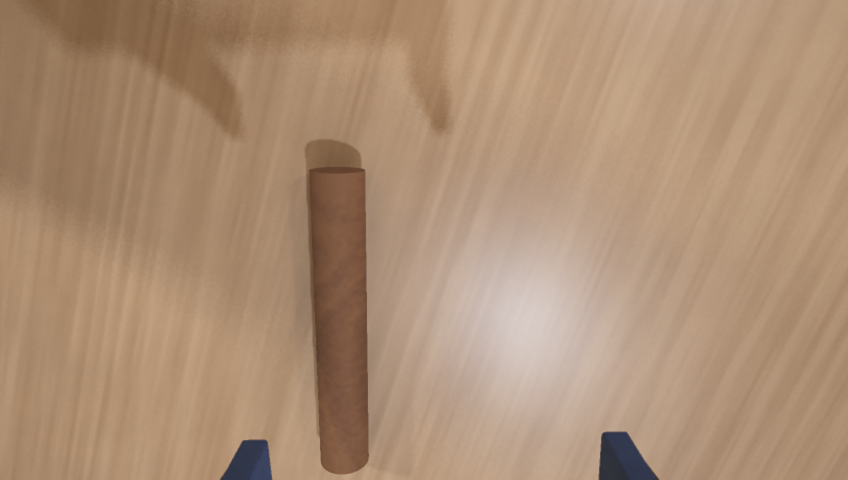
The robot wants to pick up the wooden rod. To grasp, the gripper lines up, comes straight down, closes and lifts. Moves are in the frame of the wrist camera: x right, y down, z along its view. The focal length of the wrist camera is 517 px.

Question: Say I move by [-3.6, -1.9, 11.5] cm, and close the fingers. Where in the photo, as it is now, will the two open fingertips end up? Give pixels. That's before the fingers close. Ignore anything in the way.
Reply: [267, 304] and [421, 300]

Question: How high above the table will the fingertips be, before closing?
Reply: 1.0 cm

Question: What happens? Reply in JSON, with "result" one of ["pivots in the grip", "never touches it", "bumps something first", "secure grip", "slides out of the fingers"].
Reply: {"result": "secure grip"}
